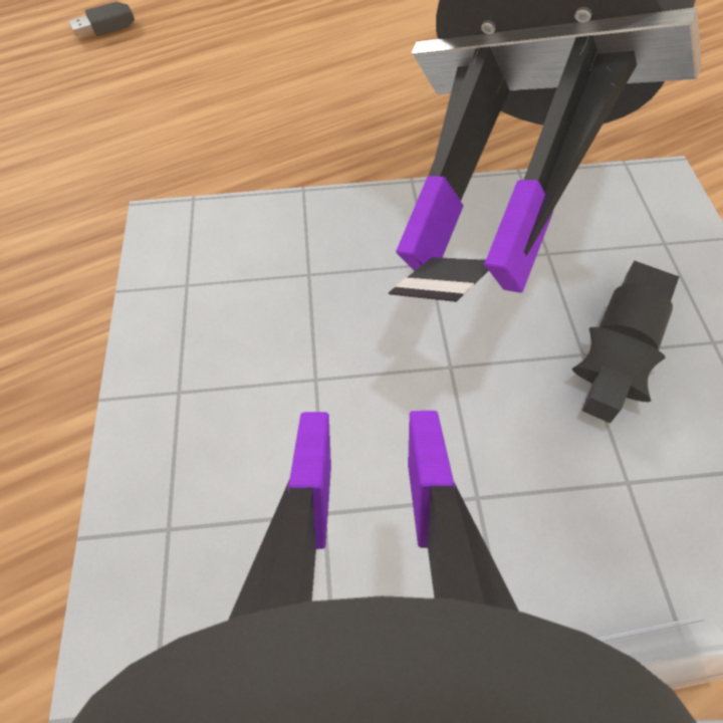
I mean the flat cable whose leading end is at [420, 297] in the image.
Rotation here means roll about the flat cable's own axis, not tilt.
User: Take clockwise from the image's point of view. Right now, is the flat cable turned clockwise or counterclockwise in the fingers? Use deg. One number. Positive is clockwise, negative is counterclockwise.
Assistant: -6

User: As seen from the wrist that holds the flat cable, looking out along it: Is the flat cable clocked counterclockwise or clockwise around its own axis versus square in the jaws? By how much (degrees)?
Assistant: Clockwise, 6 degrees
